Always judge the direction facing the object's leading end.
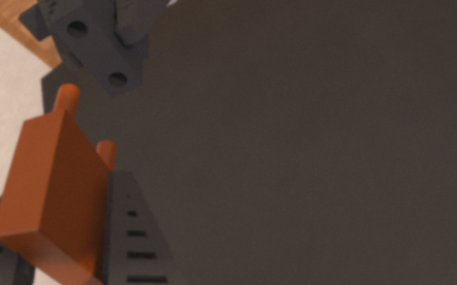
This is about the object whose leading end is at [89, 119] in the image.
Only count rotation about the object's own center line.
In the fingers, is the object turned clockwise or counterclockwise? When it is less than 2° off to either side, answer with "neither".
clockwise
